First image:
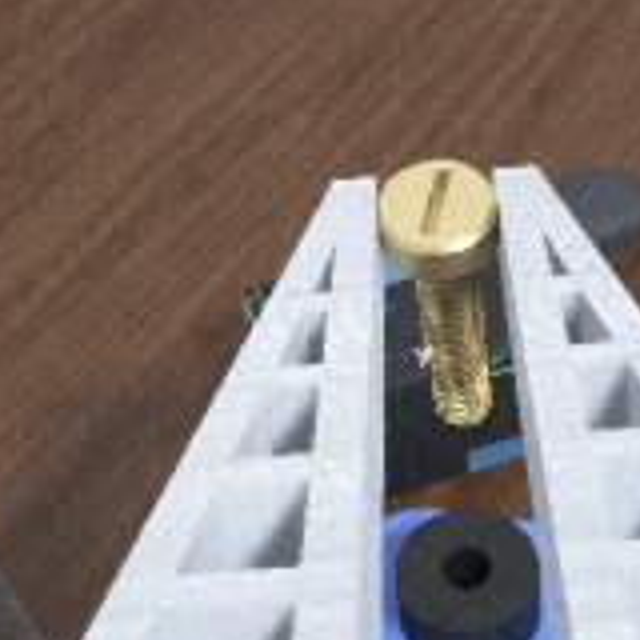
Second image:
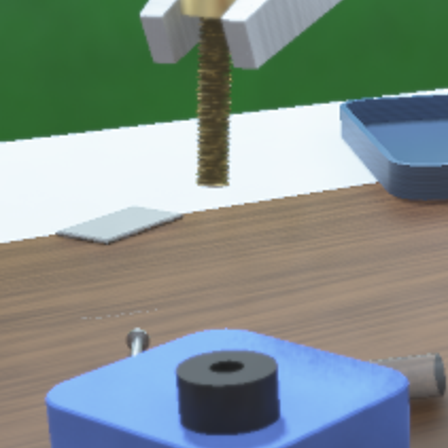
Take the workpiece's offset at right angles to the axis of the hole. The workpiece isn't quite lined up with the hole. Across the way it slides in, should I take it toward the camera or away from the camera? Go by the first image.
away

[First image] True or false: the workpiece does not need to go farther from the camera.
False

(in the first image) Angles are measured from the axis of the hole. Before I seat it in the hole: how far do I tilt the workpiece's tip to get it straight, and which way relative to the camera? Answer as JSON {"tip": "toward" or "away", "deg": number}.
{"tip": "toward", "deg": 5.8}

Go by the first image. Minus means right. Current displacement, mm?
-1.1 mm

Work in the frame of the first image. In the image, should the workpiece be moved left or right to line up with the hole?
Left

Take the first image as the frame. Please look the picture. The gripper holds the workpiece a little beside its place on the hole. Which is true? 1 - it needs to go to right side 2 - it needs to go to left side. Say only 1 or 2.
2

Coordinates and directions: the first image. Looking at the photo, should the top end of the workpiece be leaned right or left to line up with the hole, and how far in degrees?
Right, 2.2°

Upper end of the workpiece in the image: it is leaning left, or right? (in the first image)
left
